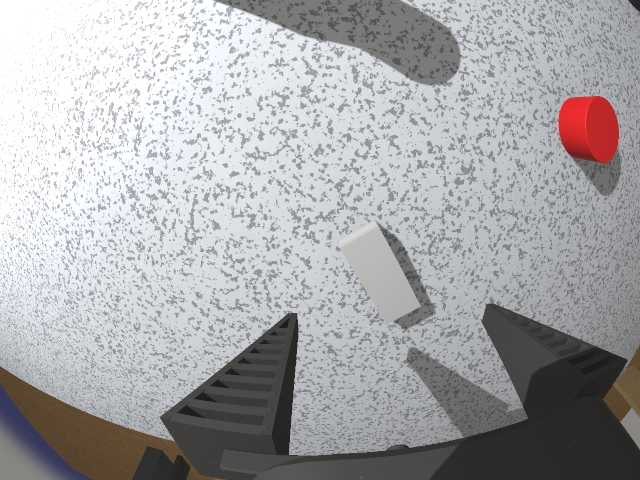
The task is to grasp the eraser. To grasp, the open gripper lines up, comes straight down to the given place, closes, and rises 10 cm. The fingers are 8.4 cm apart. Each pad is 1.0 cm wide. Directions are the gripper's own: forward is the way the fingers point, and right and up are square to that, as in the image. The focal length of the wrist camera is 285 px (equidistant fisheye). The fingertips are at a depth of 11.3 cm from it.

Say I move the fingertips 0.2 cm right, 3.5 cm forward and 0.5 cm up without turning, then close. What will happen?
The fingers miss it, and close on air.

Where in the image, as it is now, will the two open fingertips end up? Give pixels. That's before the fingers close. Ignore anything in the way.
[307, 274] and [460, 270]

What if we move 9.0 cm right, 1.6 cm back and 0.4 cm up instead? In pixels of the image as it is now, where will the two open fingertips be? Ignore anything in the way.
[514, 322] and [615, 300]

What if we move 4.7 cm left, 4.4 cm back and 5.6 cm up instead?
[86, 224] and [452, 217]
